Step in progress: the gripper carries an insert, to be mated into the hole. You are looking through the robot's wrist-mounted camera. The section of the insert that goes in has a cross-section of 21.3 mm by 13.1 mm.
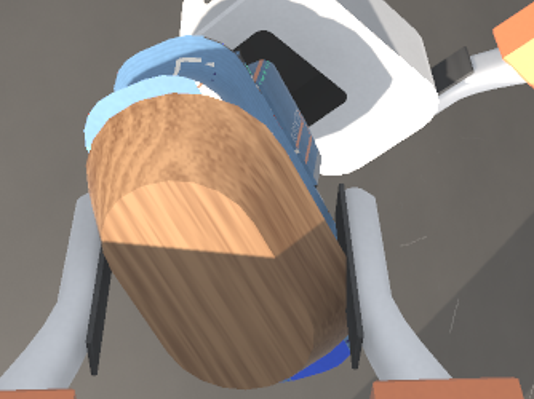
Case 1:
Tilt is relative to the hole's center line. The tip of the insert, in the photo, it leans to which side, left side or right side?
right
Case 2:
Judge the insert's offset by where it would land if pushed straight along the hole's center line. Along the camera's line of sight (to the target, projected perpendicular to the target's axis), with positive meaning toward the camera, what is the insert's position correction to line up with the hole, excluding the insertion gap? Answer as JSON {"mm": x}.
{"mm": 1.7}
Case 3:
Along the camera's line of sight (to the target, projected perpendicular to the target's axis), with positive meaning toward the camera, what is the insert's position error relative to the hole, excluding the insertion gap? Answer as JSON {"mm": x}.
{"mm": -1.7}
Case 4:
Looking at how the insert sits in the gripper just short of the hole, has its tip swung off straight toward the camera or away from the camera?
Its tip has swung 14° away from the camera.
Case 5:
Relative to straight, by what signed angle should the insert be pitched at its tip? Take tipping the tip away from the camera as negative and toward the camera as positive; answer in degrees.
+14°
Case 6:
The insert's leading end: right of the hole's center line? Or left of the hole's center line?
left
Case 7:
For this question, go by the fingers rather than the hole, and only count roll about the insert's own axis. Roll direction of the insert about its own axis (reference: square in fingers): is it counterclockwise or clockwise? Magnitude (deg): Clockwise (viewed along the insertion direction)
counterclockwise, 29°
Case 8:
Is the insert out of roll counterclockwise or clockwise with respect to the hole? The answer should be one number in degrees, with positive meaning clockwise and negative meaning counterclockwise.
15
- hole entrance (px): (278, 85)
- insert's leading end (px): (268, 102)
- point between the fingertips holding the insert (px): (228, 200)
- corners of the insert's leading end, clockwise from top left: (228, 78), (271, 60), (308, 126), (265, 142)
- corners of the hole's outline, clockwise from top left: (202, 73), (263, 26), (351, 97), (291, 138)
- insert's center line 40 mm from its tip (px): (221, 250)
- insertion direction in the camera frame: [-0.06, -0.60, 0.80]
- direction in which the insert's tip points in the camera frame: [0.12, -0.39, 0.91]
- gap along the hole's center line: 2.4 mm
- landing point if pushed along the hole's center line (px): (268, 93)
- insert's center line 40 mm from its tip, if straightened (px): (276, 301)
